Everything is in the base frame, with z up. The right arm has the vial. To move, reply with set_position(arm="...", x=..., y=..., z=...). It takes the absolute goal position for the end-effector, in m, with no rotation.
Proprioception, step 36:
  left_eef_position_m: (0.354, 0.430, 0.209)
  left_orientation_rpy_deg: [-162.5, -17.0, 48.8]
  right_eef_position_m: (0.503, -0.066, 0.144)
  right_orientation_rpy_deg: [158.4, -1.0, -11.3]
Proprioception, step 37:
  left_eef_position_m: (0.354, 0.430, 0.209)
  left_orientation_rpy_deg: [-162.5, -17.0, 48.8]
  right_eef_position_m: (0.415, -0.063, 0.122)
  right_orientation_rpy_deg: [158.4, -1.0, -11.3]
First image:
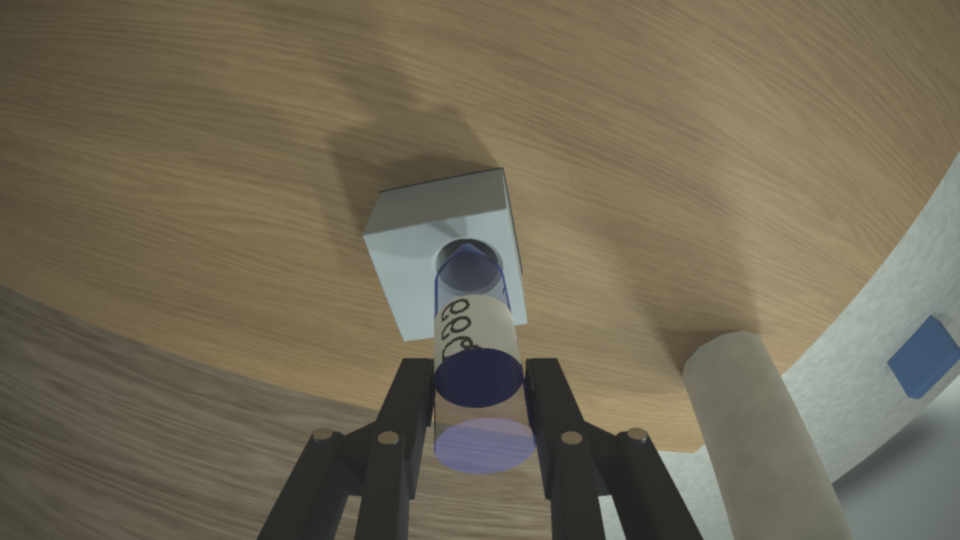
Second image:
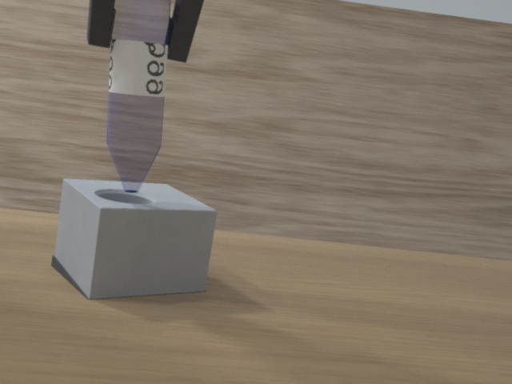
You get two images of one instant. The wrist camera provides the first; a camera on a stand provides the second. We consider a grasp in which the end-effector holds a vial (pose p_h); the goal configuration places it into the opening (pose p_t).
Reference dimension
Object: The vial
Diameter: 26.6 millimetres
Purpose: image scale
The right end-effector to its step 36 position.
set_position(arm="right", x=0.503, y=-0.066, z=0.144)
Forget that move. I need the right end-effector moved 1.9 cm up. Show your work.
Now at (0.415, -0.063, 0.122)
Move by (0.000, 0.000, 0.019)
x: 0.415 + 0.000 = 0.415
y: -0.063 + 0.000 = -0.063
z: 0.122 + 0.019 = 0.141
Final answer: set_position(arm="right", x=0.415, y=-0.063, z=0.141)
